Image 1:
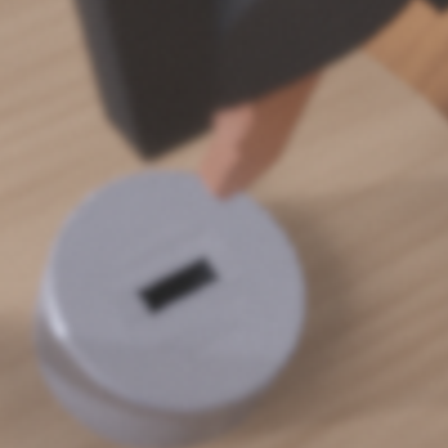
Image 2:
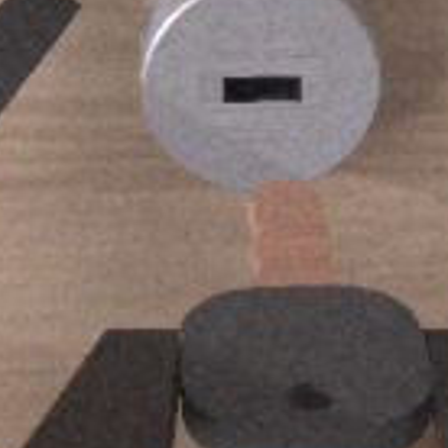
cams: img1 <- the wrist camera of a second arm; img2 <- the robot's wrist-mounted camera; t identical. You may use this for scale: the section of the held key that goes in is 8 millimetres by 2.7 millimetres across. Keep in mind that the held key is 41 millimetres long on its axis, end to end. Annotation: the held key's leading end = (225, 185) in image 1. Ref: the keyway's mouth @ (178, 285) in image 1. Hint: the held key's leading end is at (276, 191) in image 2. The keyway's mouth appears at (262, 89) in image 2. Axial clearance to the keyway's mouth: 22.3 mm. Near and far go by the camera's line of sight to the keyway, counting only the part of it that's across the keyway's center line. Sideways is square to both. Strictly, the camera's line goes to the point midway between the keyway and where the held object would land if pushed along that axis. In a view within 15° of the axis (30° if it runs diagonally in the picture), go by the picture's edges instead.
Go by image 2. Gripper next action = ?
It's lined up and straight, so push it straight in.
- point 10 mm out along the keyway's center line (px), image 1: (198, 242)
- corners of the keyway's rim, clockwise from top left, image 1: (134, 291), (205, 254), (222, 279), (151, 317)
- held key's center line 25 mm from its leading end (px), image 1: (296, 33)
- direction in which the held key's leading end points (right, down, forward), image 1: [-0.26, 0.48, 0.84]
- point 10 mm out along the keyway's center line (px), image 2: (268, 132)
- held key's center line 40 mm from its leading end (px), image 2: (314, 442)
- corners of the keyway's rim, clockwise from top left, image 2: (222, 77), (301, 75), (301, 100), (223, 103)
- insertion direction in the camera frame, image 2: [-0.06, -0.47, 0.88]
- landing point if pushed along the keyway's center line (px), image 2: (261, 90)
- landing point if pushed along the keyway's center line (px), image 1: (178, 286)
